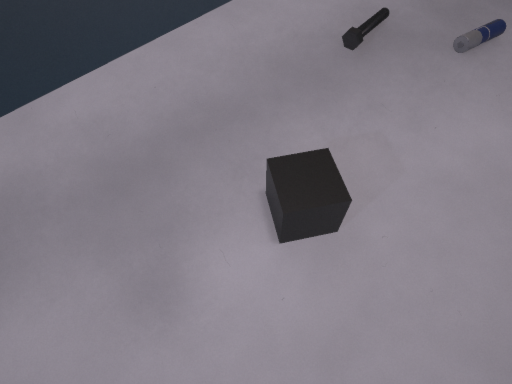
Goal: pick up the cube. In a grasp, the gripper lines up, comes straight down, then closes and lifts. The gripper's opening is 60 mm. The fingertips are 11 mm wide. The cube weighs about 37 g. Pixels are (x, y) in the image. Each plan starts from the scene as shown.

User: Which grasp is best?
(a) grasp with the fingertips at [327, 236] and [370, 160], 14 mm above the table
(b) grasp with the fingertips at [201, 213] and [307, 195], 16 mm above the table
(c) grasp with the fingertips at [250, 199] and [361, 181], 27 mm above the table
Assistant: (c)
